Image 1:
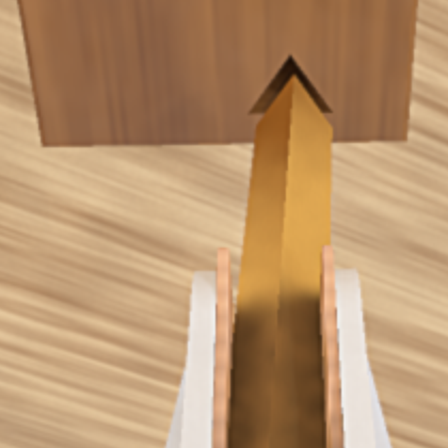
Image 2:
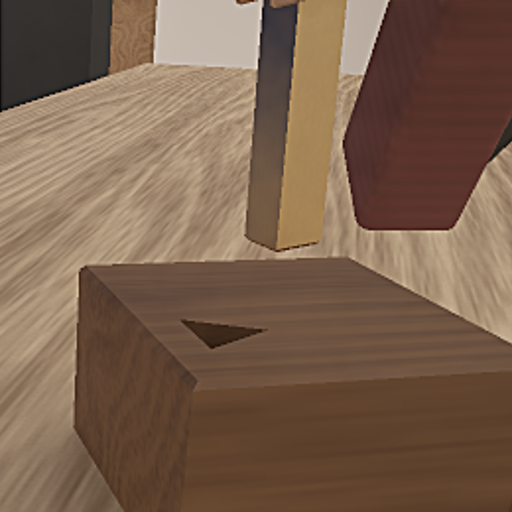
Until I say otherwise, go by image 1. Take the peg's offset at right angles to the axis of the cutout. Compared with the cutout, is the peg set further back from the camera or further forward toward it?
Further forward
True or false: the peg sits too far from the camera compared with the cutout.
False
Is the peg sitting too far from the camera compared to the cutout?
No
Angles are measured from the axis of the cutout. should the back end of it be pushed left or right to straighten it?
right
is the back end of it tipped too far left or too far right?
left
